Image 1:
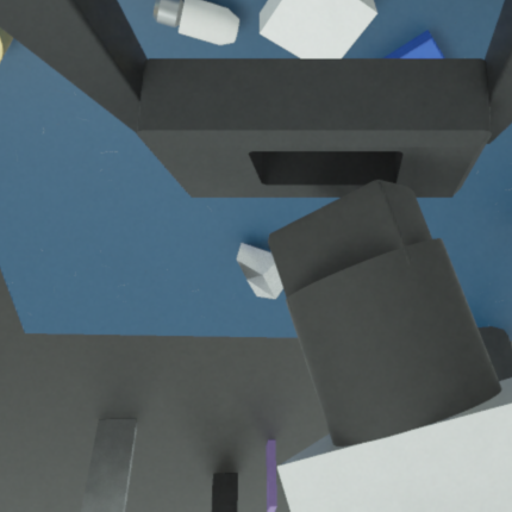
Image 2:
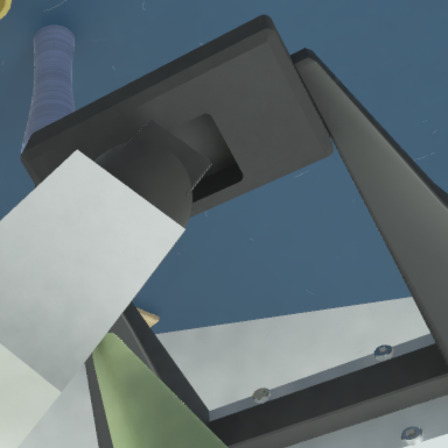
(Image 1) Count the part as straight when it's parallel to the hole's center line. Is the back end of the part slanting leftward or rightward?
It slants rightward.
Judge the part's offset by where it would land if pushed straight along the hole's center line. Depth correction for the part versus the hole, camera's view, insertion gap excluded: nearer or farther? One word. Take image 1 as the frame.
nearer
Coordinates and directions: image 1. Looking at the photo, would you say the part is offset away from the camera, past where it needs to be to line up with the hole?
Yes
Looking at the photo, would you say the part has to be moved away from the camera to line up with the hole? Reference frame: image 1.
No
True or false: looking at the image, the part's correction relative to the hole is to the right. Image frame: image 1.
False
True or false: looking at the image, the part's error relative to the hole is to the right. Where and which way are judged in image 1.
True
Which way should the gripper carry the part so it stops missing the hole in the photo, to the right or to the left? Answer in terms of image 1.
It should carry it to the left.
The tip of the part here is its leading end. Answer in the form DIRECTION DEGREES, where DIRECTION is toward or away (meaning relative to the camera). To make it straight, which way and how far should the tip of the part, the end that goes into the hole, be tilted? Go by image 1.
away 3
